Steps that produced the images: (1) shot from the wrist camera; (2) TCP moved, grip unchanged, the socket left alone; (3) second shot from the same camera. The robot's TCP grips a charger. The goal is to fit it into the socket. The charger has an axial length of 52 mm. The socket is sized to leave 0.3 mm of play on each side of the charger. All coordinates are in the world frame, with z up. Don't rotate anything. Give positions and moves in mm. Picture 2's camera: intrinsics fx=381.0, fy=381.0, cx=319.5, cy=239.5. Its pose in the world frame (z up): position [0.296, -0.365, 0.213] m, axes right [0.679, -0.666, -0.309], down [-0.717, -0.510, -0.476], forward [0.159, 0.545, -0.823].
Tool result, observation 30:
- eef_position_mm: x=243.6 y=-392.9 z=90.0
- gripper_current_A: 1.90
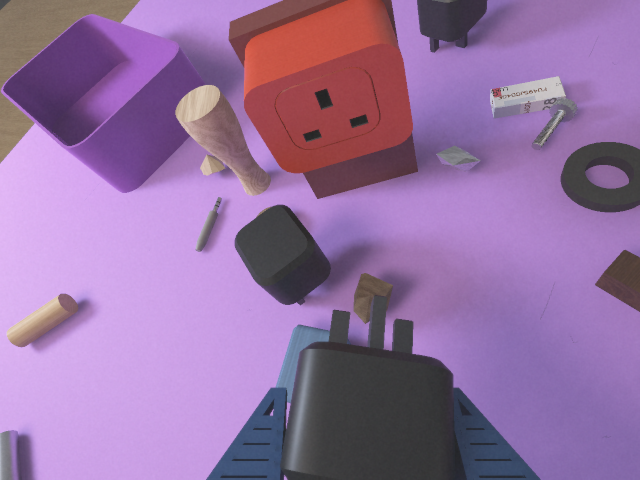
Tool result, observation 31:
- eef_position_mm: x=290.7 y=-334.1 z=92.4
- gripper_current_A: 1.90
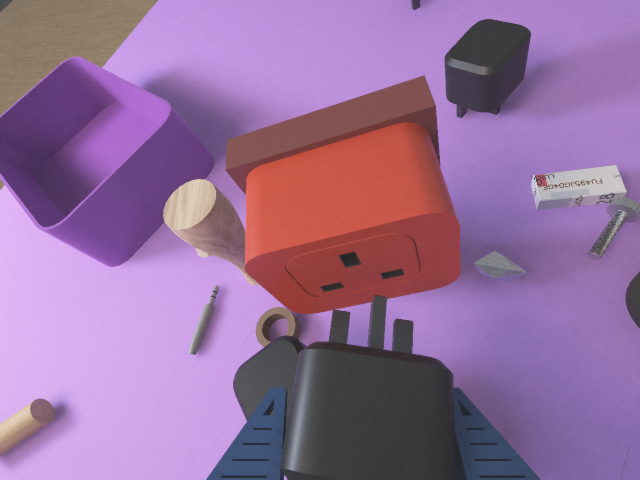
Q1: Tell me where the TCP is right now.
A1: x=290.7 y=-334.1 z=92.4
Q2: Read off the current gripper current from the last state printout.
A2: 1.90 A
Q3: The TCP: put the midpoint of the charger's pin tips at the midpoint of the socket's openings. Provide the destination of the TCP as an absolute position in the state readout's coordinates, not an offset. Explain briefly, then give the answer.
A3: Now at x=290.7 y=-334.1 z=92.4
Move by x=4.5 y=10.9 z=8.0
x: 290.7 + 4.5 = 295.2
y: -334.1 + 10.9 = -323.2
z: 92.4 + 8.0 = 100.4
Answer: x=295.2 y=-323.2 z=100.4
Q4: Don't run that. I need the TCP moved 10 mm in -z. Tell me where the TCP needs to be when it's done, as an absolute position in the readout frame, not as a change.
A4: x=290.7 y=-334.1 z=82.4
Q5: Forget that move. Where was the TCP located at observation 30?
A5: x=243.6 y=-392.9 z=90.0
